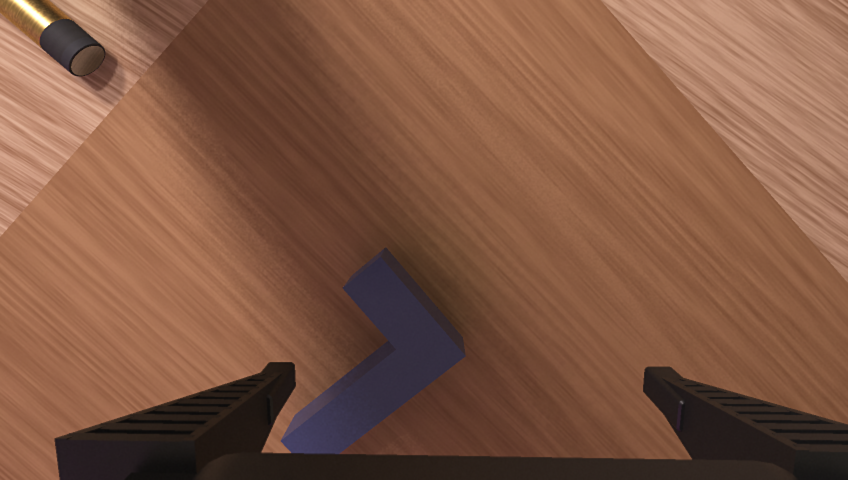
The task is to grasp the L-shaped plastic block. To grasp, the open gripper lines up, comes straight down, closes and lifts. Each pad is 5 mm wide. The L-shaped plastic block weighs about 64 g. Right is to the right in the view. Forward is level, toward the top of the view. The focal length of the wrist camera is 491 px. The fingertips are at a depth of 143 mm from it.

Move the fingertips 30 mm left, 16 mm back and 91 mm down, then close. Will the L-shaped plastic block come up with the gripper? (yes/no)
yes
